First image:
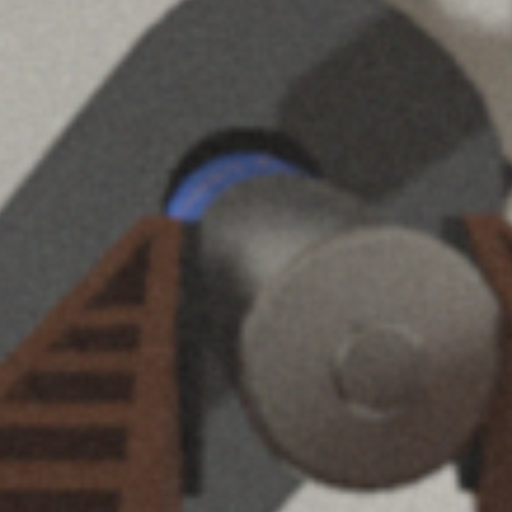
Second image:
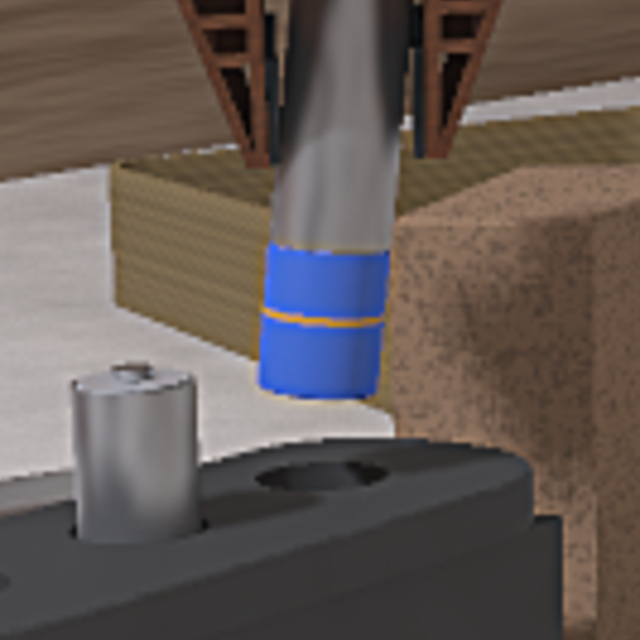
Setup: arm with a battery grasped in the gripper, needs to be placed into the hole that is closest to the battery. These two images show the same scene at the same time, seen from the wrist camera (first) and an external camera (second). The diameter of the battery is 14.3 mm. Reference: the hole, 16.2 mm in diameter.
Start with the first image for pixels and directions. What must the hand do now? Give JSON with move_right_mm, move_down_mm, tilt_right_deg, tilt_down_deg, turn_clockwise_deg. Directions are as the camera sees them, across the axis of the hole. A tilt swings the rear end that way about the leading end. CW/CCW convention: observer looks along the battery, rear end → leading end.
{"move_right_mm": 0.3, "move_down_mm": -1.0, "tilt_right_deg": -7, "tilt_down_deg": 0, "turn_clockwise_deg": 0}
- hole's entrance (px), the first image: [247, 211]
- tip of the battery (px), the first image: [246, 236]
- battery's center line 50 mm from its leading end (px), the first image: [376, 365]
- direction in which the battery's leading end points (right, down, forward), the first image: [-0.11, -0.18, 0.98]
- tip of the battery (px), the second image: [316, 389]
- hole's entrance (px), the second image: [322, 476]
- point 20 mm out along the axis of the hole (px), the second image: [317, 312]
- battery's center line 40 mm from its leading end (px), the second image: [347, 51]
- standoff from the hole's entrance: 10.8 mm
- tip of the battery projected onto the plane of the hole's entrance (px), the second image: [319, 478]
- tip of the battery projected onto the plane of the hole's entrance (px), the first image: [244, 221]
